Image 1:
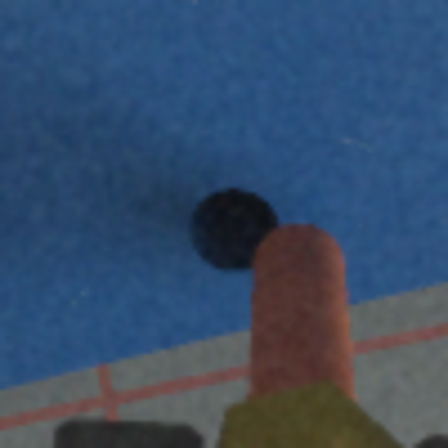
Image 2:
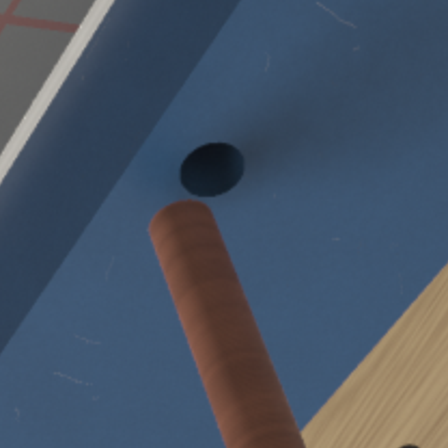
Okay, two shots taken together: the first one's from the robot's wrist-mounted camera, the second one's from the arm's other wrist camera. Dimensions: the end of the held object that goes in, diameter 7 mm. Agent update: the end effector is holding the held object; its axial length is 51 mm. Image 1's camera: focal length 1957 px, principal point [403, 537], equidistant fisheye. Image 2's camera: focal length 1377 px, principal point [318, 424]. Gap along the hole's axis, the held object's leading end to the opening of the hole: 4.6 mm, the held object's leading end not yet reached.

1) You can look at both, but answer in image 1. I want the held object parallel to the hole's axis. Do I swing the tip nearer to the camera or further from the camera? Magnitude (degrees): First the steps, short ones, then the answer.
If it were straight, the held object would be seen about 25° from end-on
It's seen about 19° from end-on
Its tail end leans 25 - 19 = 6° nearer to the camera, so its tip points further from the camera
Answer: 6° nearer

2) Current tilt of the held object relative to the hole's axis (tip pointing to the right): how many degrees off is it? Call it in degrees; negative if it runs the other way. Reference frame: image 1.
-1

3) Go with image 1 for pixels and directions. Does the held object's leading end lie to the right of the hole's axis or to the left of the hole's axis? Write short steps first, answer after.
Tip at [298, 265], hole at [234, 230]
Gap along the axis ≈ 4.6 mm
Pushed straight in, it lands at [300, 241]
Its miss has a component of 66.6 px to the right
Scale that way ≈ 12.67 px/mm
Offset = 66.6 / 12.67 = 5.3 mm
Answer: Right

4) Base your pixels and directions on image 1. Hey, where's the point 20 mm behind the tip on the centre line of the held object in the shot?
[300, 363]

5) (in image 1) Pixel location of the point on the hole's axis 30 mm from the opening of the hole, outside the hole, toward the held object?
[208, 413]

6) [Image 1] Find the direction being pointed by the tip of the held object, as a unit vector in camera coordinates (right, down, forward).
[-0.06, -0.46, 0.89]

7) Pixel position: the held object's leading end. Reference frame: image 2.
[181, 224]

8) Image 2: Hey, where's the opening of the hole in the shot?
[212, 170]

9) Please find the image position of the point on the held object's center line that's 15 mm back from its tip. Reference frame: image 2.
[221, 330]

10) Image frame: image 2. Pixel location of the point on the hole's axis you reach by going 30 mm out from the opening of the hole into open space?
[292, 369]

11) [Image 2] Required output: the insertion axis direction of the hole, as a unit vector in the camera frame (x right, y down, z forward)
[-0.29, -0.73, 0.62]

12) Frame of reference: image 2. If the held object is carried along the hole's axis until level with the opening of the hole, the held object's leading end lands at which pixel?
[171, 196]
